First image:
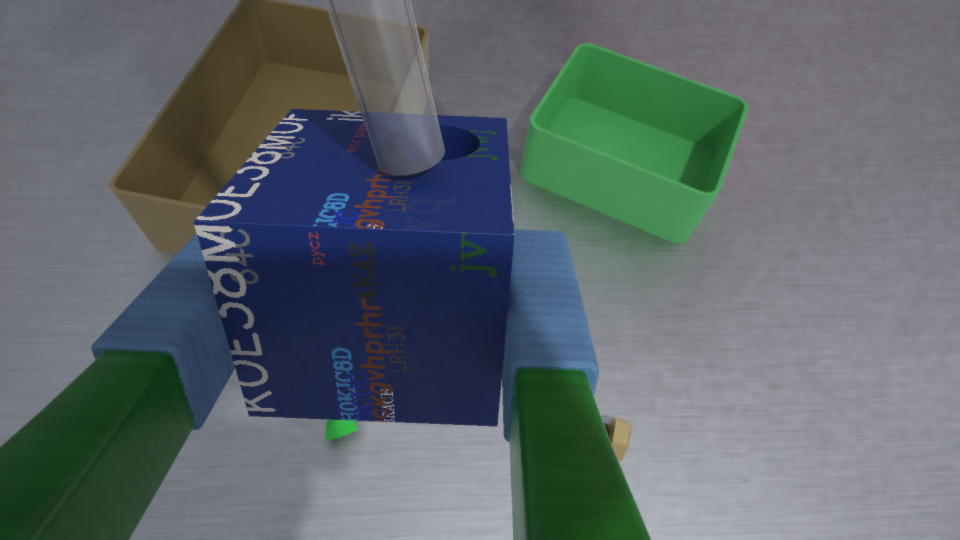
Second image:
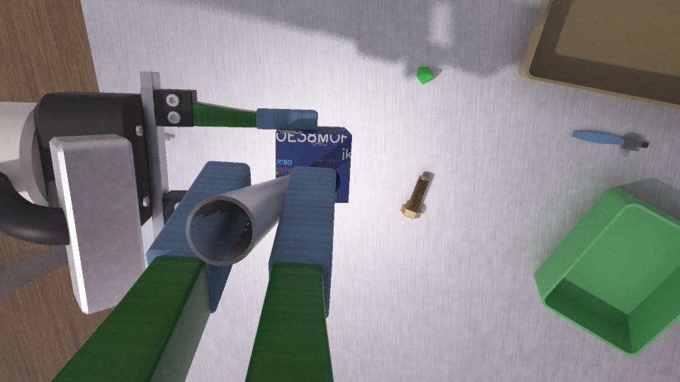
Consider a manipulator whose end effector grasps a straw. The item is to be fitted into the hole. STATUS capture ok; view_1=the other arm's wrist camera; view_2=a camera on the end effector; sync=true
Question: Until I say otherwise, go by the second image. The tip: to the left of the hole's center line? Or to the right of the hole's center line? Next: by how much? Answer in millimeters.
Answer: 10.4 mm left
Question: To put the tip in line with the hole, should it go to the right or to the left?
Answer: Right
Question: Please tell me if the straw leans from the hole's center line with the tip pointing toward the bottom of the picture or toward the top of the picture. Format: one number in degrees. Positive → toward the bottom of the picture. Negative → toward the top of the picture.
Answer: 12.1
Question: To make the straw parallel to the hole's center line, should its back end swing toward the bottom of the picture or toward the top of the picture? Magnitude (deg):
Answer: 12.1° down
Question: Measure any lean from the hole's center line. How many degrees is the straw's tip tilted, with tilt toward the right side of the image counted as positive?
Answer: 5.6°
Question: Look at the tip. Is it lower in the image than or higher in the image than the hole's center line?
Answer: Higher
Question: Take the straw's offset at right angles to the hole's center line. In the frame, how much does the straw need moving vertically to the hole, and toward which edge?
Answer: 2.3 mm, toward the bottom edge
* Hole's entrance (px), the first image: (432, 141)
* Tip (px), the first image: (411, 157)
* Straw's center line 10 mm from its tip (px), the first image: (390, 82)
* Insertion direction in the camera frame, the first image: [-0.04, 0.82, 0.57]
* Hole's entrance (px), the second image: (327, 181)
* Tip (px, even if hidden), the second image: (306, 179)
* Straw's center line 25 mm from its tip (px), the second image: (302, 181)
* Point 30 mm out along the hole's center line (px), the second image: (332, 199)
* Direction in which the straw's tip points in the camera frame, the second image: [-0.01, -0.08, 1.00]
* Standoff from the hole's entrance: 1.9 mm
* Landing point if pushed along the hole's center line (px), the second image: (306, 178)
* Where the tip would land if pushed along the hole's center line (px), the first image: (411, 171)
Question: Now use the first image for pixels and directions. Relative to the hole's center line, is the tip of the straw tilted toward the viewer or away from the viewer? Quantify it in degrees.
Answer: 4.9° away
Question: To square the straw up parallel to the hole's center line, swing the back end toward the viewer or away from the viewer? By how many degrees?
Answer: 4.9° away
